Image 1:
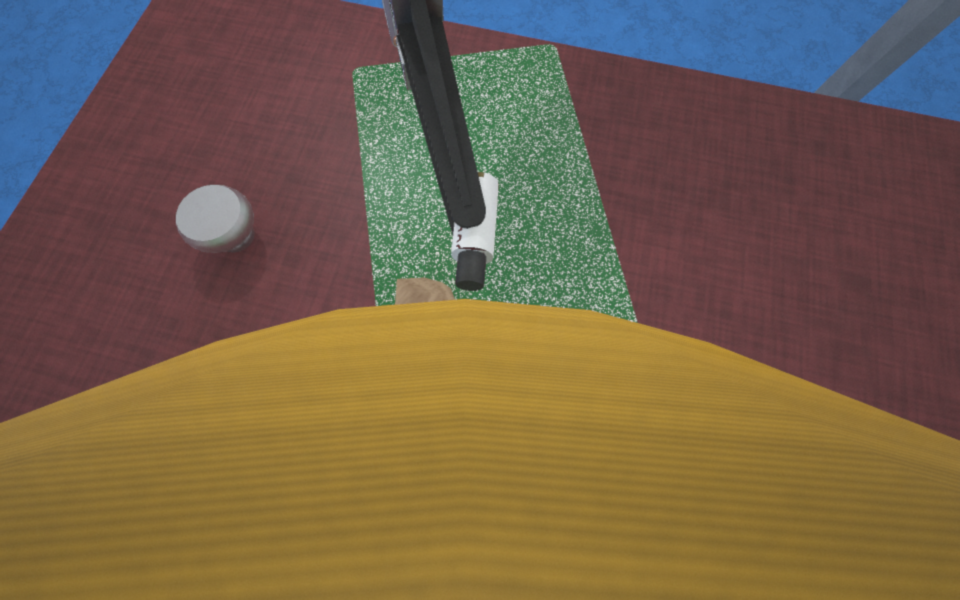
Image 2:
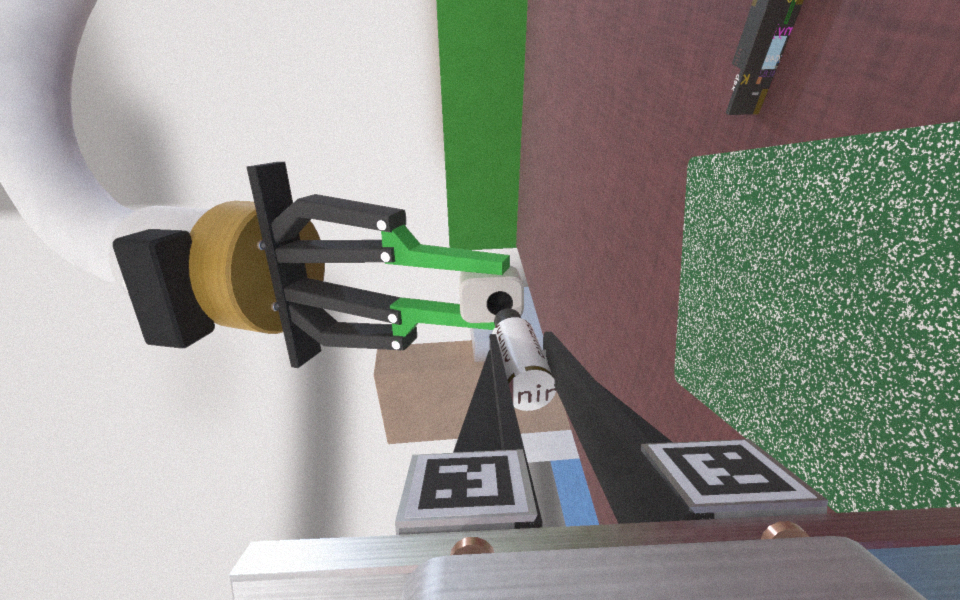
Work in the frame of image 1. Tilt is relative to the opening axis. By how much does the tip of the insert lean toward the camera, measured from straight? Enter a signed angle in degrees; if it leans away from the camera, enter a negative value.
4°
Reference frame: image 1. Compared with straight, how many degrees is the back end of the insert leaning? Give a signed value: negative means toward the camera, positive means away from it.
+4°
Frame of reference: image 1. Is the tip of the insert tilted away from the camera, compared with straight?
No
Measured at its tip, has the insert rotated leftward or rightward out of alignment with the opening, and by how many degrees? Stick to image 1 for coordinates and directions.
Leftward, 5°
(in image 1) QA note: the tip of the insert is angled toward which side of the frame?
Left
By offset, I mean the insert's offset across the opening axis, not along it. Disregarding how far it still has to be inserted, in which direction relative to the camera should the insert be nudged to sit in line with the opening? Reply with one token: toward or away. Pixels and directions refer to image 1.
toward
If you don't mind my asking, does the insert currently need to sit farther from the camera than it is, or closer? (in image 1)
closer
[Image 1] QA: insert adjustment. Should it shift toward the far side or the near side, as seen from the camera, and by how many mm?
Near side, 2 mm
